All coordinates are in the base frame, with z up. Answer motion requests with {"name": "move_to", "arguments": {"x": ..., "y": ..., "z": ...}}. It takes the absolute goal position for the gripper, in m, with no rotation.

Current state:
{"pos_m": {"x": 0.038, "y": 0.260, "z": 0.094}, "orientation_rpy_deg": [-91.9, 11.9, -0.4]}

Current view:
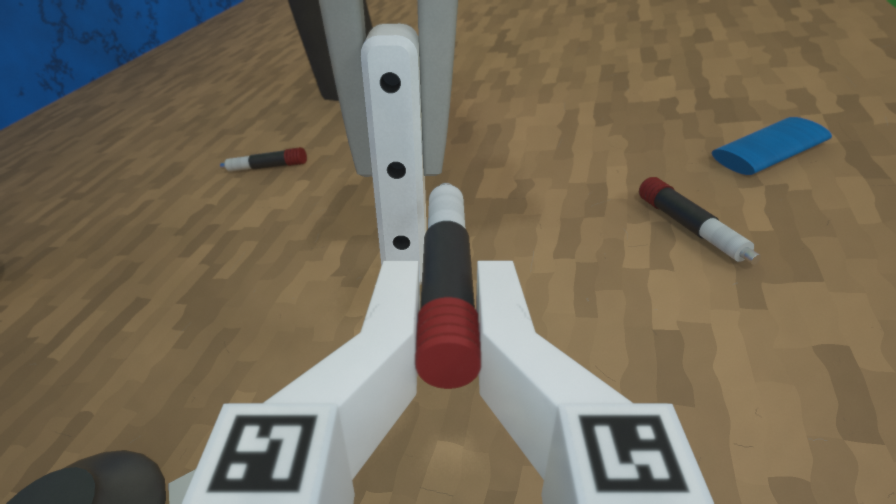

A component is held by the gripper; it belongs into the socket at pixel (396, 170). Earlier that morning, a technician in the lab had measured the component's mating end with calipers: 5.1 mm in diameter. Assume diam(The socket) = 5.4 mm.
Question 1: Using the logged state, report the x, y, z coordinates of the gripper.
{"x": 0.038, "y": 0.260, "z": 0.094}

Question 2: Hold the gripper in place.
{"name": "move_to", "arguments": {"x": 0.038, "y": 0.260, "z": 0.094}}
